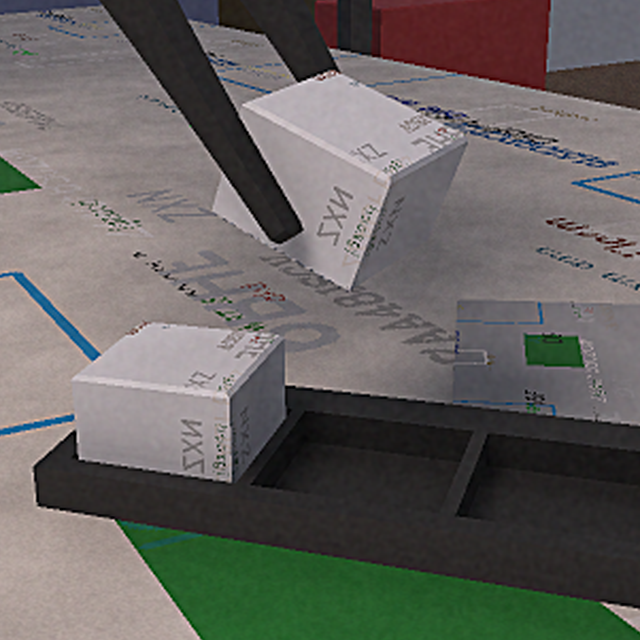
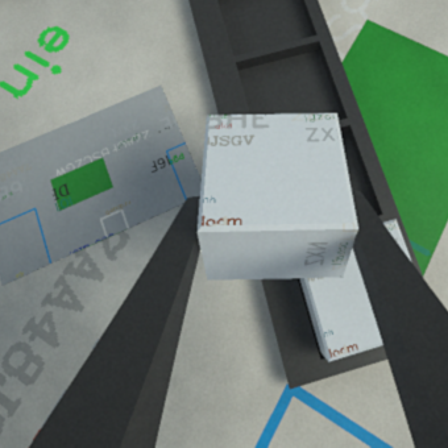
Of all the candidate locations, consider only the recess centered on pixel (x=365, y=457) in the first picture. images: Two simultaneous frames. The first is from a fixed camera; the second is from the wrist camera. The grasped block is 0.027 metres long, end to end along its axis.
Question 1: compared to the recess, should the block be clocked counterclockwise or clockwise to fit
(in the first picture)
counterclockwise

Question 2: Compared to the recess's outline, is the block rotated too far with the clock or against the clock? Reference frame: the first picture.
with

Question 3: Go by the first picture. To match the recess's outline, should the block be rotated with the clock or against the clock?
against

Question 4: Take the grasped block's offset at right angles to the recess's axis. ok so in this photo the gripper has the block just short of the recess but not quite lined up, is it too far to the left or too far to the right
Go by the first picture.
too far to the left

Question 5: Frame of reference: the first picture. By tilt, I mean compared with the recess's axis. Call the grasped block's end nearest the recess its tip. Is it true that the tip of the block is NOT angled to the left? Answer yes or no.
no

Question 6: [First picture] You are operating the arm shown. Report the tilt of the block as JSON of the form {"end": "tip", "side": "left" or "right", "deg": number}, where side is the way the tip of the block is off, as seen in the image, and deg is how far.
{"end": "tip", "side": "left", "deg": 18}

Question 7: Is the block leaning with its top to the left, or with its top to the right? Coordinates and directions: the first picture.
Top to the right

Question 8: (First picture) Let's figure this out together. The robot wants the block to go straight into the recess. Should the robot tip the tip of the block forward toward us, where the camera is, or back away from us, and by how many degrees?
Forward toward us, 13 degrees.

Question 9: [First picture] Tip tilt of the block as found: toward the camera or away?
As found, the tip is tilted 13° away from the camera.

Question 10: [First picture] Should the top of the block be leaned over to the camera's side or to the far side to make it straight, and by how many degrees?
To the far side, 13 degrees.

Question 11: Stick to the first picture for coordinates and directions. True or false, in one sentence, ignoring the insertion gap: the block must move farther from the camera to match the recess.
False, it must not move farther from the camera.

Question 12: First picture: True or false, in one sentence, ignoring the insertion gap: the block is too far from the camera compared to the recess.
True, it is too far from the camera.
